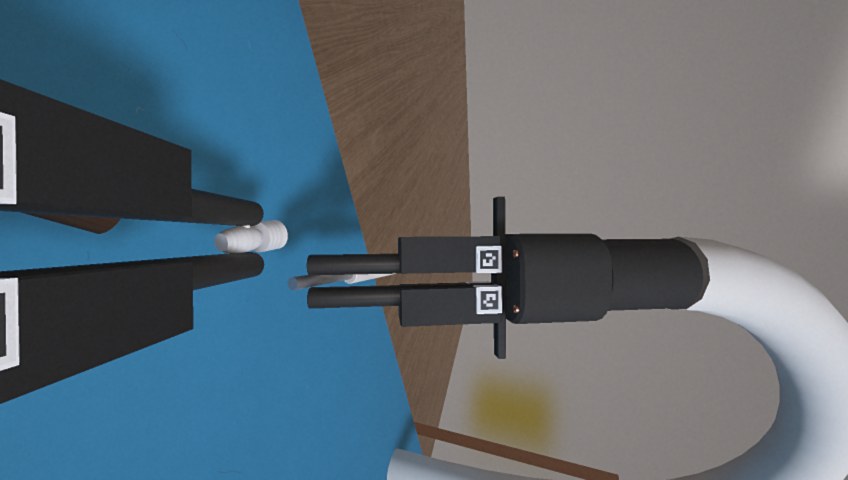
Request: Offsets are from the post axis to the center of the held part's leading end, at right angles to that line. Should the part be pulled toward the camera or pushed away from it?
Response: pushed
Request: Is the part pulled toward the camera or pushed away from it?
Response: pulled
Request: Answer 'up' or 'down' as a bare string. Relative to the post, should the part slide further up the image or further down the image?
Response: down
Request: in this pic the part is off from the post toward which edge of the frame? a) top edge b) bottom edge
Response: a
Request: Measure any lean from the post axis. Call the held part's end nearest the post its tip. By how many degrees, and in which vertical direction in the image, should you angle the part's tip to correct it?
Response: 7° down
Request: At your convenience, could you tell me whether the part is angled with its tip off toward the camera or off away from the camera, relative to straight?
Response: Away
